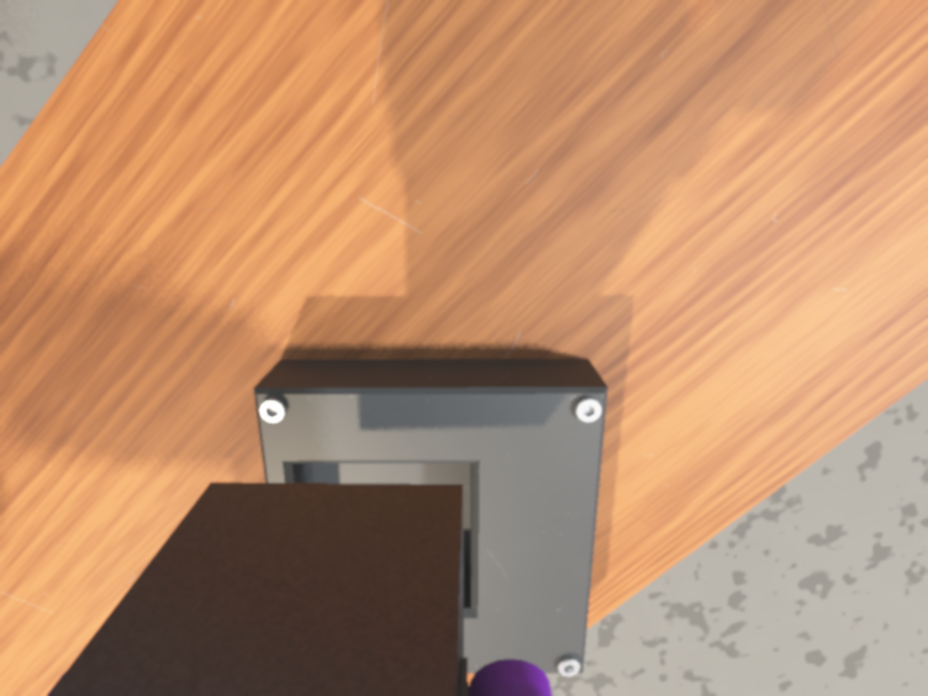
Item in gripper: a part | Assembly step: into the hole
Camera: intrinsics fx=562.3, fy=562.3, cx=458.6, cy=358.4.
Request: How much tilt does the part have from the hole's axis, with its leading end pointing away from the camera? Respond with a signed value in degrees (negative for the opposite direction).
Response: -3.2

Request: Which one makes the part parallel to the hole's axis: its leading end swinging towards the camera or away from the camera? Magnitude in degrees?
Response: away, 3.2°

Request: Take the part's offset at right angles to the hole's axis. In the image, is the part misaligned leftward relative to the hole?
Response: Yes

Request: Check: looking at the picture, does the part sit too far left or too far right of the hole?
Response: Too far left

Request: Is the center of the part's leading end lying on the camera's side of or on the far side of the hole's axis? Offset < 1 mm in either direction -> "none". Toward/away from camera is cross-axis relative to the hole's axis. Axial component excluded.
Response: camera's side

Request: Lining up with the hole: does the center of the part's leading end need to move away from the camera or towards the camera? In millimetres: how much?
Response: away, 23.8 mm

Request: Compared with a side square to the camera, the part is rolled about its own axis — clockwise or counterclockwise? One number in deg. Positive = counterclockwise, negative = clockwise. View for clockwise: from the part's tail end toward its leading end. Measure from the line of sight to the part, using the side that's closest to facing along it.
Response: 17.0
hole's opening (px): (385, 543)
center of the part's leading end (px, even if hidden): (347, 579)
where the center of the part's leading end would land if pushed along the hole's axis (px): (377, 469)
